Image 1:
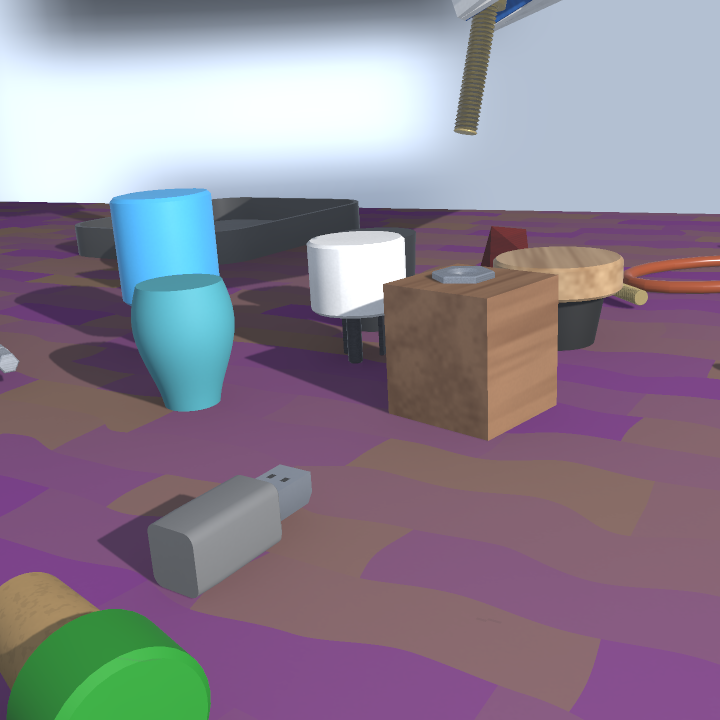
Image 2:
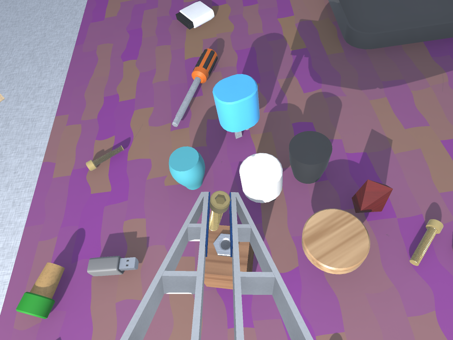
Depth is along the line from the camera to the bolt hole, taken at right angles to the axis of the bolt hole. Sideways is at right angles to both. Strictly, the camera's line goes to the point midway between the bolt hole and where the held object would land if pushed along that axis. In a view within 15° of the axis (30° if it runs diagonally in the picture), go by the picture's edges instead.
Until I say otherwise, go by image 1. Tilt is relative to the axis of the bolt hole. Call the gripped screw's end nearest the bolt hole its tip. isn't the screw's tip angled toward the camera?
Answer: yes
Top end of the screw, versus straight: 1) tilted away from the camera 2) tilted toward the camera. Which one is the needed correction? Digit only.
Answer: 2
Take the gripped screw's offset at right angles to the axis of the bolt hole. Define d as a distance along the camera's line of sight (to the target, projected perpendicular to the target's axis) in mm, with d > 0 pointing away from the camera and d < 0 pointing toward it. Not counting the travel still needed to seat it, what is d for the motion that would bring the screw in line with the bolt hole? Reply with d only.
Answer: 2.8
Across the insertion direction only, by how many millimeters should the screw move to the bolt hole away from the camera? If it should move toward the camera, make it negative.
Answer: +2.8 mm
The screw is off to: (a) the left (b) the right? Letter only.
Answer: b
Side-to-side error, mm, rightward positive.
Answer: 1.1 mm
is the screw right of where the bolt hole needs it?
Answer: yes
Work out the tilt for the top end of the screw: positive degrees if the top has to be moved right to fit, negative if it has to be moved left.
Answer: -11°
